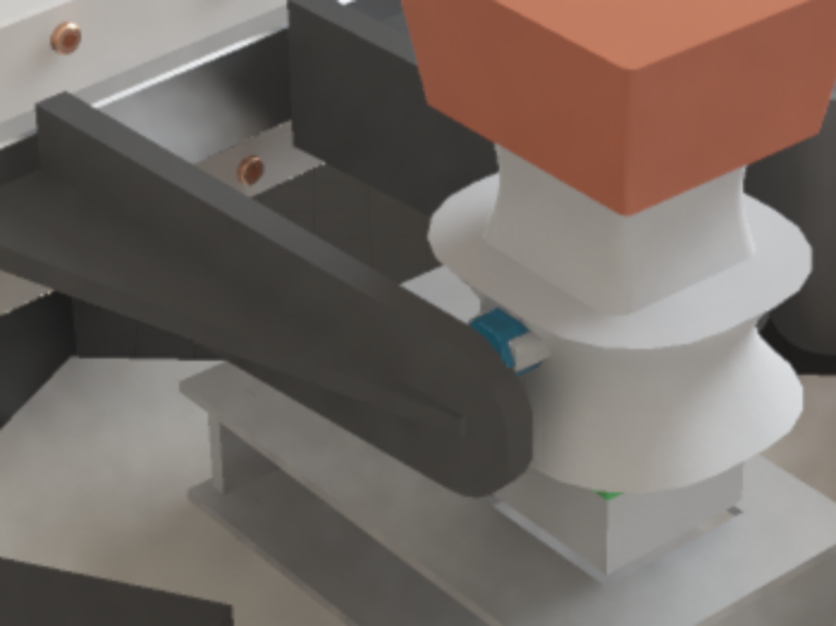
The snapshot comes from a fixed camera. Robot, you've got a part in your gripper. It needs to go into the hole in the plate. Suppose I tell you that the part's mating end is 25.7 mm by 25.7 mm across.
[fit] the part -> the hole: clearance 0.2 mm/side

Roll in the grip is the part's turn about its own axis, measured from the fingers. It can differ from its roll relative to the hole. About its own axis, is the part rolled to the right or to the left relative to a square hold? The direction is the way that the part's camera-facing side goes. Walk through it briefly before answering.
Across its lower end, its midline runs from (548, 533) to (676, 466)
Square in the fingers, that would run from (553, 536) to (670, 463)
So it's rolled about 5° to the left
Answer: Left

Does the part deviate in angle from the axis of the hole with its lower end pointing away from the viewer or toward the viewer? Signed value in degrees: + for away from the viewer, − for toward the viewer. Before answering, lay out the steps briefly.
If it were straight, the part would be seen about 54° from end-on
It's seen about 54° from end-on
Its back end leans 54 - 54 = 0°
Answer: 0

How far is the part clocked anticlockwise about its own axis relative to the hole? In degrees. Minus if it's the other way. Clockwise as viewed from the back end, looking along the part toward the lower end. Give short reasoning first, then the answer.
Across its lower end, its midline runs from (548, 533) to (676, 466)
Matched to the hole, that would run from (548, 533) to (676, 466)
So it's rolled about 0°
Answer: 0

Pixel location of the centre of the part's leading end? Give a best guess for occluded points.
(613, 499)

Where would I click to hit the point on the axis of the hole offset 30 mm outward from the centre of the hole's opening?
(617, 328)

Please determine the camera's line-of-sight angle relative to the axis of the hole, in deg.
53°

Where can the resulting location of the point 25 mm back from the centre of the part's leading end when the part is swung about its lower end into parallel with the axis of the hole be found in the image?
(616, 352)

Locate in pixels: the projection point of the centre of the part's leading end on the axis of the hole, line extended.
(614, 499)

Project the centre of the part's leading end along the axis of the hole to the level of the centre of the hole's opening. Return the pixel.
(613, 506)
